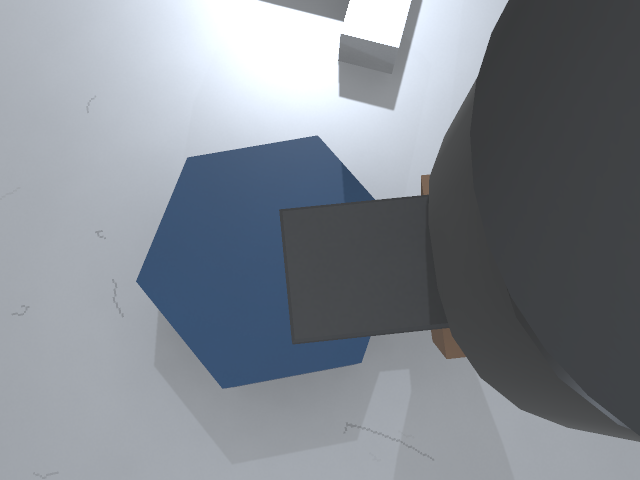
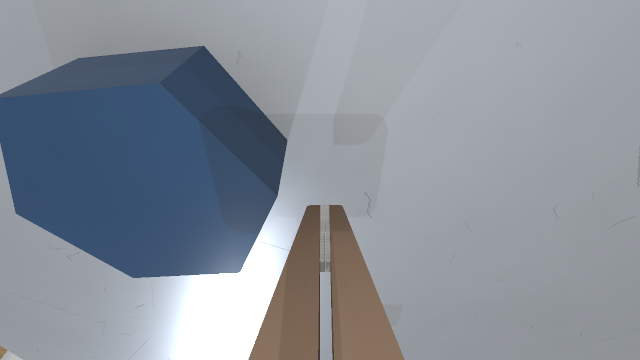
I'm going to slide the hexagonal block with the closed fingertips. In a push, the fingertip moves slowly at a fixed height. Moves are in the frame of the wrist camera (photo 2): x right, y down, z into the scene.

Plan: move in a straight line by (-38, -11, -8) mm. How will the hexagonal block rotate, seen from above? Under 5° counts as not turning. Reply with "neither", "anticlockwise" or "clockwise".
neither

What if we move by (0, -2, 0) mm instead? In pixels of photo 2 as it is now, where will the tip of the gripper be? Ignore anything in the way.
(324, 205)

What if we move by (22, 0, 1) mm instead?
(378, 209)
